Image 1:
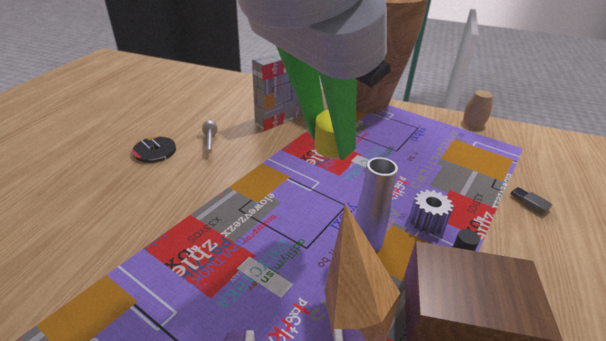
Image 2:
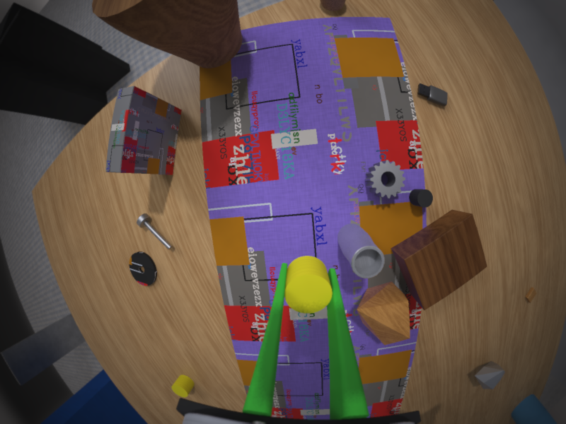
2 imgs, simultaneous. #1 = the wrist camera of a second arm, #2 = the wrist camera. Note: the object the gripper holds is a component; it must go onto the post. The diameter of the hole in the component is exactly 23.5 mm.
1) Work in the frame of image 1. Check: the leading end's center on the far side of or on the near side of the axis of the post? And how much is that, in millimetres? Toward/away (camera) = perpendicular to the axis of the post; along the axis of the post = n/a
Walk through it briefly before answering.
Image 1: leading end at (332, 146), post at (382, 166)
Image 2: leading end at (306, 274), post at (368, 262)
Let g be the gap along the axis, d the offset away from image 1's camera, and s the offset to the right in image 1
s ≈ -38.6 mm
In image 1 it looks 7.4 mm out along the axis: 0.82 g + 0.57 d + 0.05 s = 7.4
In image 2 it looks -15.7 mm out along the axis: 0.38 g - 0.92 d + 0.11 s = -15.7
Solving: g = 2.1 mm, d = 13.3 mm
So: far side, 13.3 mm
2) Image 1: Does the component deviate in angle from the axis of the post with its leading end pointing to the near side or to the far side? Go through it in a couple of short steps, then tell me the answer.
If it were straight, the component would be seen about 57° from end-on
It's seen about 48° from end-on
Its rear end leans 57 - 48 = 9° to the near side, so its leading end points to the far side
So: far side
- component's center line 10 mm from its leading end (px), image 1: (332, 136)
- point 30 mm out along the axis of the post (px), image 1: (389, 130)
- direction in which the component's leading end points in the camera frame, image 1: [-0.01, 0.70, 0.72]
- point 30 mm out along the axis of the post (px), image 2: (379, 280)
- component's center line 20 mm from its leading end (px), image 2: (308, 290)
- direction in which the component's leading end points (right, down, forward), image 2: [0.05, -0.23, 0.97]
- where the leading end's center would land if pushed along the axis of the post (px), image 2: (306, 273)
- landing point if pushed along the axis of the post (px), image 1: (331, 148)
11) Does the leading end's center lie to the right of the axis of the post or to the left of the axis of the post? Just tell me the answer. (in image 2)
left
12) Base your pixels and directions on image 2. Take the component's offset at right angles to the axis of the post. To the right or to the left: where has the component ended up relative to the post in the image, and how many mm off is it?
To the left, 40.6 mm
